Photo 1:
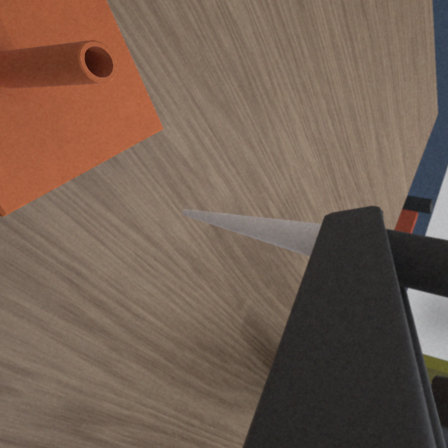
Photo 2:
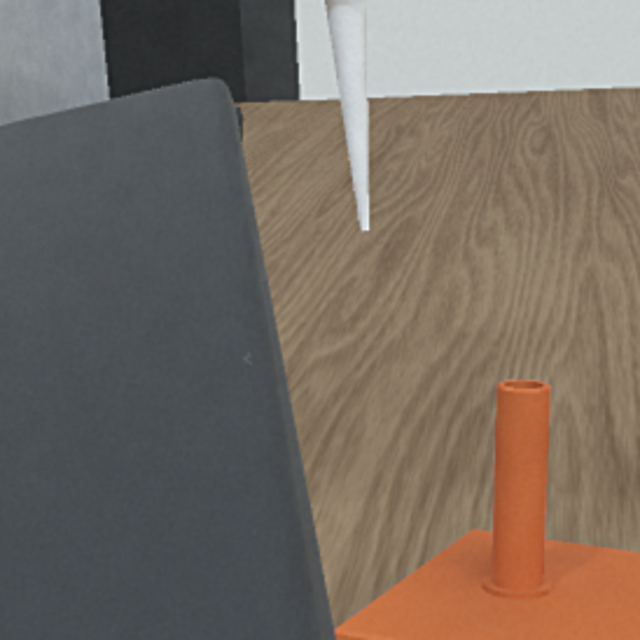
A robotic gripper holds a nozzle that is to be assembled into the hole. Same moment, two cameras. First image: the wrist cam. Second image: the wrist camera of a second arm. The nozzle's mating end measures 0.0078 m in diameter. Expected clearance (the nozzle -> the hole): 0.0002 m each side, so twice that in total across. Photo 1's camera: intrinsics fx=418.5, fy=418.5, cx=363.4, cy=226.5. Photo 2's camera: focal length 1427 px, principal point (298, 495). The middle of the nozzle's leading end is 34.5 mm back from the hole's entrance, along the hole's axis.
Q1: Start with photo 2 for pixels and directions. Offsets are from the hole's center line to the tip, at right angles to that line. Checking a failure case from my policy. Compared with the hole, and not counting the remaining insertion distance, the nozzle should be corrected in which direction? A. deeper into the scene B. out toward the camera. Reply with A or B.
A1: A
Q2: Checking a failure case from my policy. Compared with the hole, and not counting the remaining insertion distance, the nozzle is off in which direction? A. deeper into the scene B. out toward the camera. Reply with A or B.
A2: B
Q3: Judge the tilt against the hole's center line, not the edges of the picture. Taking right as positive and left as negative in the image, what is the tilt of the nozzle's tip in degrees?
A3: 5°
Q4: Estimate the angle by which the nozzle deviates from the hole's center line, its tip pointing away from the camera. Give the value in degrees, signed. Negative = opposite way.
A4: 0
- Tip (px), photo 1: (184, 212)
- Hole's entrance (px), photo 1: (99, 62)
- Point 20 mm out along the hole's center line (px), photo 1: (150, 57)
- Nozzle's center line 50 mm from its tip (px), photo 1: (358, 249)
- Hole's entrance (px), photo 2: (523, 384)
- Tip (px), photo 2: (364, 230)
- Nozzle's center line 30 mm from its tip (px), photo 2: (351, 68)
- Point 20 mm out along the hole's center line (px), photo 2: (526, 290)
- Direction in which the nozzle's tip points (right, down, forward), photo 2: [0.10, 0.96, 0.26]
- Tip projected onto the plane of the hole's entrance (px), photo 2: (364, 406)
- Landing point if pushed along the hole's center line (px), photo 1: (94, 202)
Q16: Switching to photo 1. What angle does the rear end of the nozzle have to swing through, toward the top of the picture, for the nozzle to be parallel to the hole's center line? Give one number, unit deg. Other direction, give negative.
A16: 3
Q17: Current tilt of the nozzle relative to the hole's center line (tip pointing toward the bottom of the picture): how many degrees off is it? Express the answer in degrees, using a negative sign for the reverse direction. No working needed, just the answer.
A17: -3
